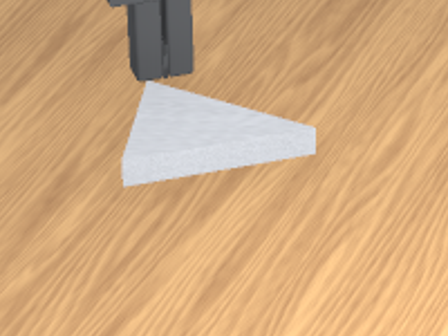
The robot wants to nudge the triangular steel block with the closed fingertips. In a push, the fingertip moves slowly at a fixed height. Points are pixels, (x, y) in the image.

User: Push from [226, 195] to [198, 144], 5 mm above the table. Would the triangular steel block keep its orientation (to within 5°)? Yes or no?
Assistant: Yes
